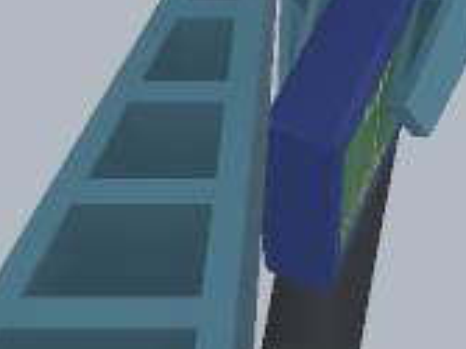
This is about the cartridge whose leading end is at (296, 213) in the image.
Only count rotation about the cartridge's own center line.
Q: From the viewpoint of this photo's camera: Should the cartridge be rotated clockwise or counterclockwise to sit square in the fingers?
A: counterclockwise
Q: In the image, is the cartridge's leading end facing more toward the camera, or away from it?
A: toward
